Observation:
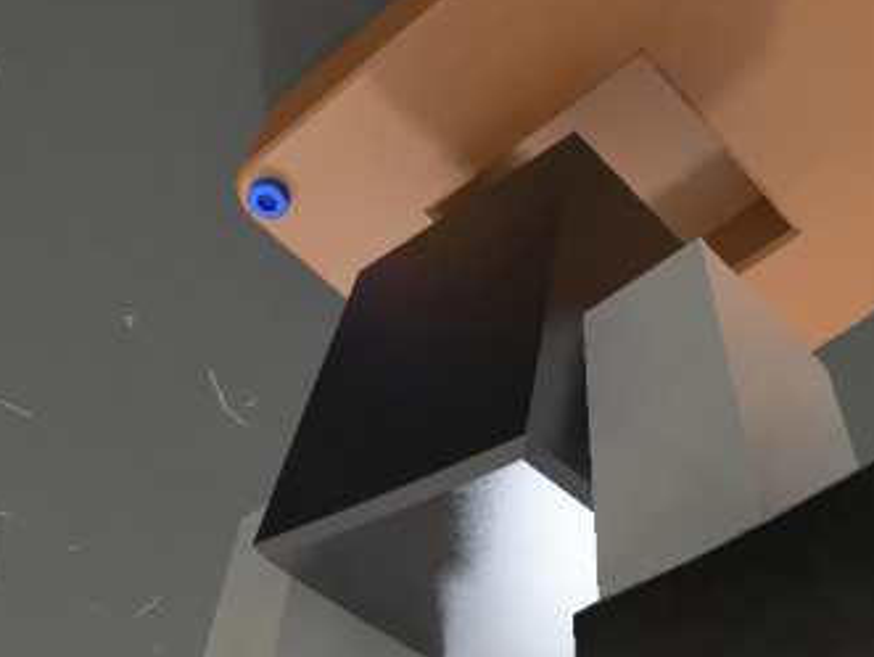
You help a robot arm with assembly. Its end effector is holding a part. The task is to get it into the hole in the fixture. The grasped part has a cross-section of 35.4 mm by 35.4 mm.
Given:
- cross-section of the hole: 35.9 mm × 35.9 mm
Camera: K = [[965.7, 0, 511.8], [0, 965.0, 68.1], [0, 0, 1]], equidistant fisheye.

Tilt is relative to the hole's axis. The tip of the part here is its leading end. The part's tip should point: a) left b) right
a
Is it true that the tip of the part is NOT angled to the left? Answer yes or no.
yes
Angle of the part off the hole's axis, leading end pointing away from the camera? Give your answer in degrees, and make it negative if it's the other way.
-3
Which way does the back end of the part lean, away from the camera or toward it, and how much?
Away from the camera, 3 degrees.
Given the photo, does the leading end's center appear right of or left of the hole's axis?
Left
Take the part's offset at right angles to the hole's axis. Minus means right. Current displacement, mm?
8.4 mm
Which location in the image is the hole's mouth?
(617, 223)
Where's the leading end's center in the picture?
(558, 292)
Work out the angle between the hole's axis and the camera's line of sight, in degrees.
36
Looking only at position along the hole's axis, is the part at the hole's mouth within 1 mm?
No
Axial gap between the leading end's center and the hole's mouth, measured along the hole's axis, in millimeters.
14.8 mm
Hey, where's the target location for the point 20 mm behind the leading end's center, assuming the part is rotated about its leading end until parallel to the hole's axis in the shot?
(561, 407)
